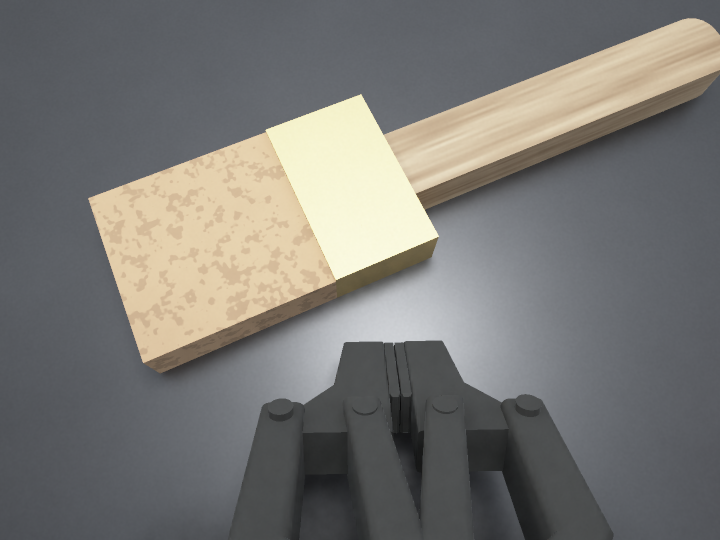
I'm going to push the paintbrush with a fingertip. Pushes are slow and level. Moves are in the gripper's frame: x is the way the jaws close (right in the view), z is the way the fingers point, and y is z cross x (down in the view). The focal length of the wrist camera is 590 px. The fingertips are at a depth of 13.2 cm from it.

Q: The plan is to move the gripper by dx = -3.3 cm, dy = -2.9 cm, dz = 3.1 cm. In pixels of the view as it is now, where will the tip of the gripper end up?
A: [251, 191]

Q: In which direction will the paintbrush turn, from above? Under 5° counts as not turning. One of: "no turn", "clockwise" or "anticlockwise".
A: clockwise
